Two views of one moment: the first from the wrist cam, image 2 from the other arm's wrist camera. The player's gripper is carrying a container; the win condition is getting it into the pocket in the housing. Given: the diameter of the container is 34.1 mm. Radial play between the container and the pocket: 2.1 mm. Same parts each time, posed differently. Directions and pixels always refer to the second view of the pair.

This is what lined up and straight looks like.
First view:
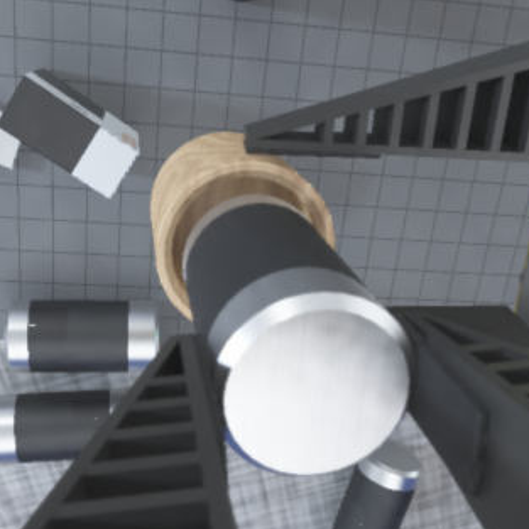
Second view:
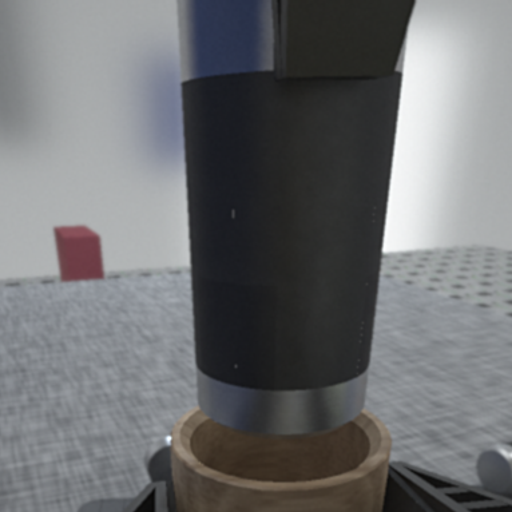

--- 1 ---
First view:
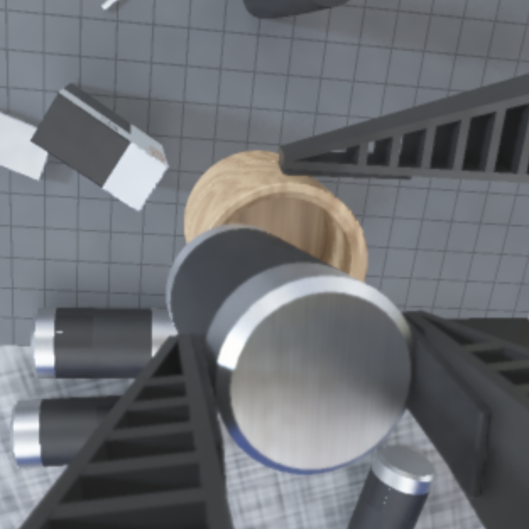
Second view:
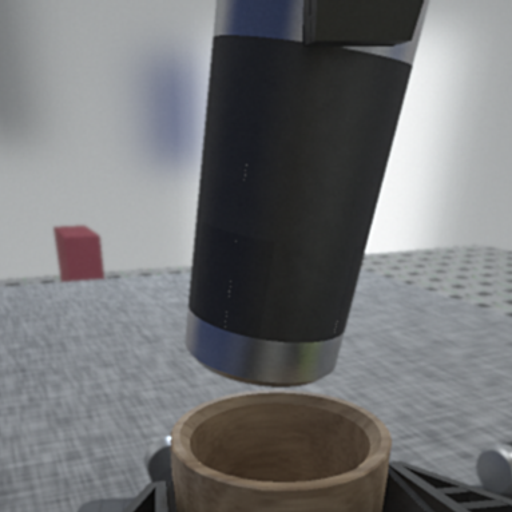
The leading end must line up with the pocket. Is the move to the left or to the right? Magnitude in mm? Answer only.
5 mm right
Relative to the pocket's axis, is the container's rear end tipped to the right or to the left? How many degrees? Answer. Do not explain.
9° right
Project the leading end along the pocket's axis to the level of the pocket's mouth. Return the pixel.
(258,403)

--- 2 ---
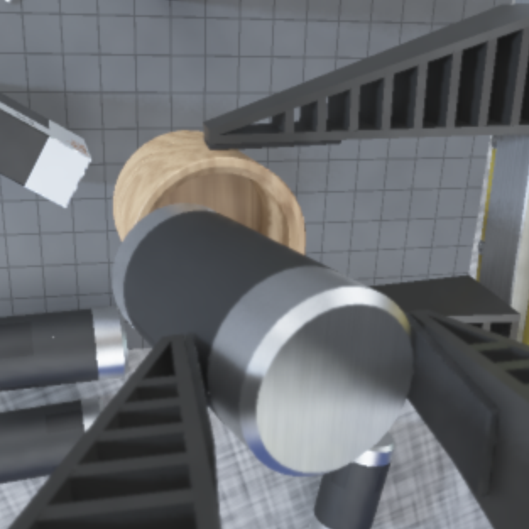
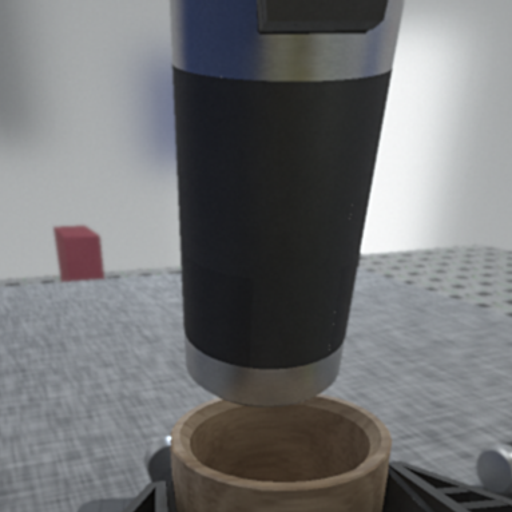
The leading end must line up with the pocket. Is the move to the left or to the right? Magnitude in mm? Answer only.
4 mm right
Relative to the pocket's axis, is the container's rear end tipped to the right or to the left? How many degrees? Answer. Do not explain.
3° right
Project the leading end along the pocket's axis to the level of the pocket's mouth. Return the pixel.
(261,406)

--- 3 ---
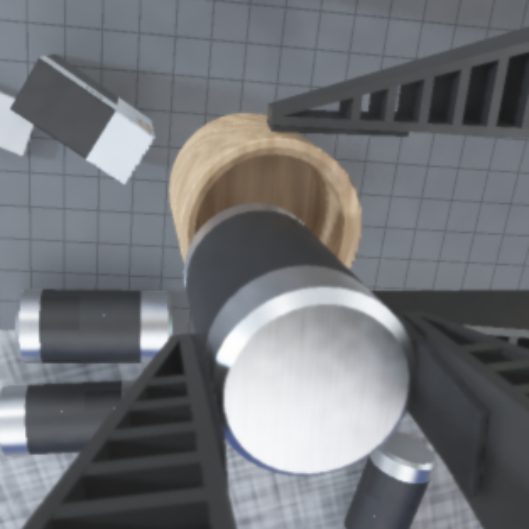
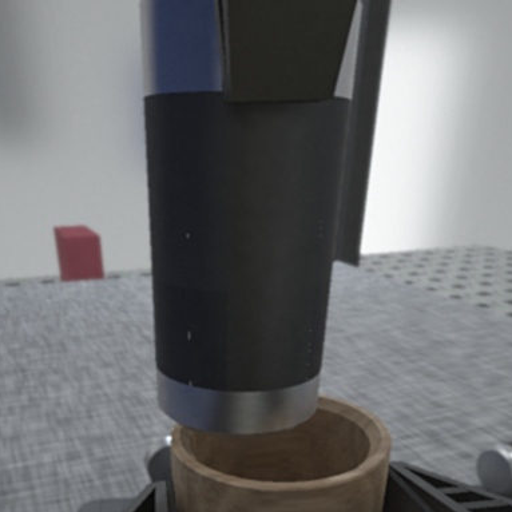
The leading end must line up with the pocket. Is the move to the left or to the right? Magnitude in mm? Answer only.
9 mm right
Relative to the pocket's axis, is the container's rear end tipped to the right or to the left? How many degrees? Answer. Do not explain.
2° right
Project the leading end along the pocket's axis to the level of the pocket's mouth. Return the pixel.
(237,422)

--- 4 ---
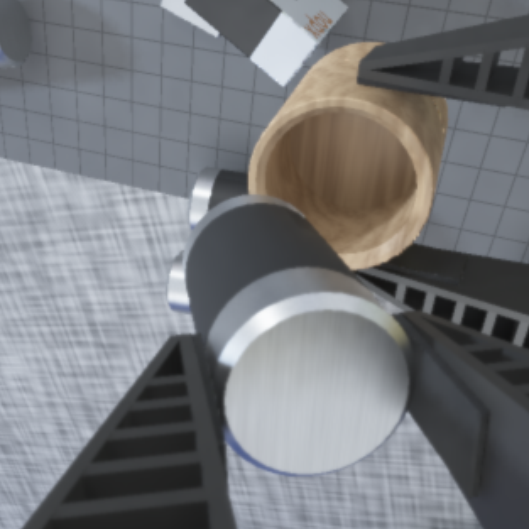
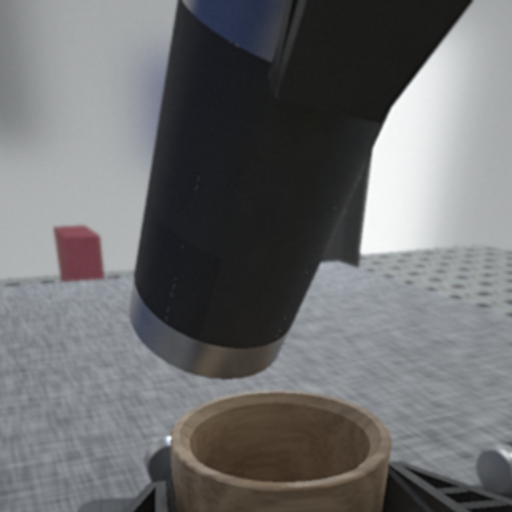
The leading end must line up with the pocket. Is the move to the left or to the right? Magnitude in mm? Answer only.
16 mm right
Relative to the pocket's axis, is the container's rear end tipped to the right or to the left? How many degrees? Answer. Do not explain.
17° right
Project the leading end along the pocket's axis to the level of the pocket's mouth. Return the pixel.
(208,404)
